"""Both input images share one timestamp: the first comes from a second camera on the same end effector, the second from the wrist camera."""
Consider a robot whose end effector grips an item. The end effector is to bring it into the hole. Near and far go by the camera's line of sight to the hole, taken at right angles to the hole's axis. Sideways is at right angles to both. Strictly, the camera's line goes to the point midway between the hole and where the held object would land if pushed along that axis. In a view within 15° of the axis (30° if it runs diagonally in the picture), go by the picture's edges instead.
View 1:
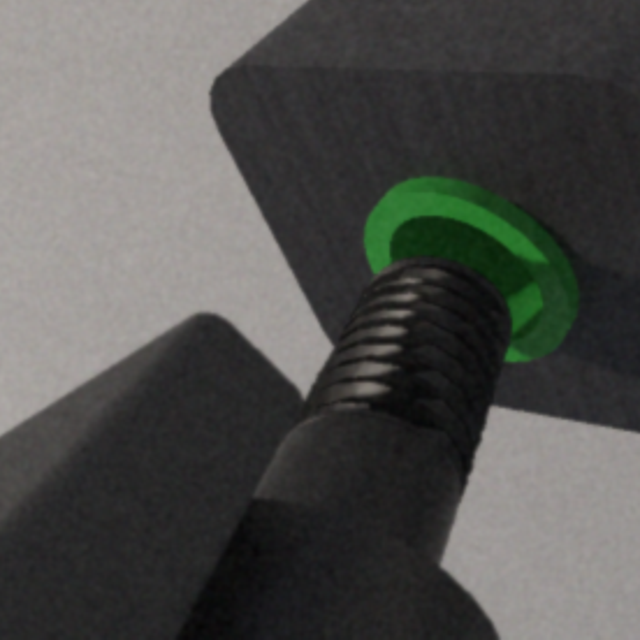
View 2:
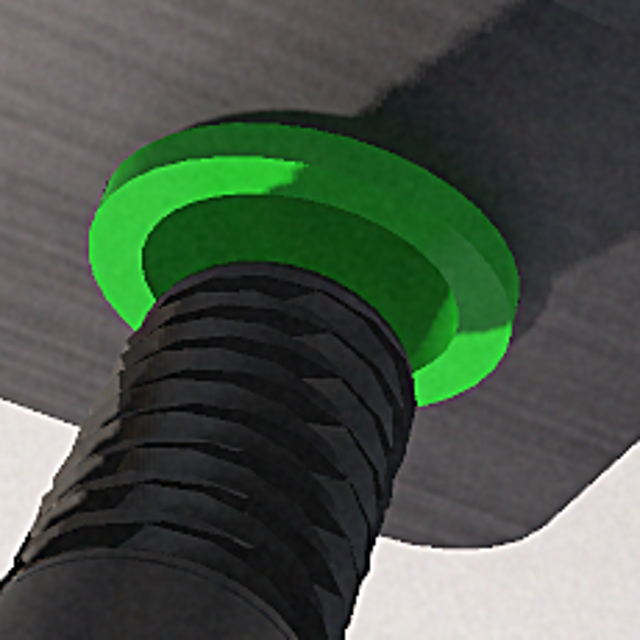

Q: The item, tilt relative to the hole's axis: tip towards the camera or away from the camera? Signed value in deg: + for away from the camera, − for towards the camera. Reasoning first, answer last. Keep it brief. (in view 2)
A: If it were straight, the item would be seen about 60° from end-on
It's seen about 42° from end-on
Its tail end leans 60 - 42 = 18° towards the camera, so its tip points away from the camera
So: 18

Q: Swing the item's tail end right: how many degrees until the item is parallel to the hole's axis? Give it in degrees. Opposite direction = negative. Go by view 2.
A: 4
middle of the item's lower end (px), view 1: (438, 315)
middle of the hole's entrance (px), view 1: (464, 280)
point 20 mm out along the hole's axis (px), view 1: (313, 499)
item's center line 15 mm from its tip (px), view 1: (375, 466)
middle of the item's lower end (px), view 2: (277, 372)
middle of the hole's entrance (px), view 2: (299, 293)
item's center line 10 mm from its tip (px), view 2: (203, 548)
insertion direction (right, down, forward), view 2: [0.13, -0.70, 0.70]
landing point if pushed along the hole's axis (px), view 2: (300, 297)
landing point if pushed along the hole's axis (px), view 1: (462, 281)

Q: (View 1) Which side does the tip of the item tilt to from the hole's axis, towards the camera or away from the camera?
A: away

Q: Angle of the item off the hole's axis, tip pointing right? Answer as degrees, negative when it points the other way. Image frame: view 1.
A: -8

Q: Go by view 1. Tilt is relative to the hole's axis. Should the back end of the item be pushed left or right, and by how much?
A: Left, 8°
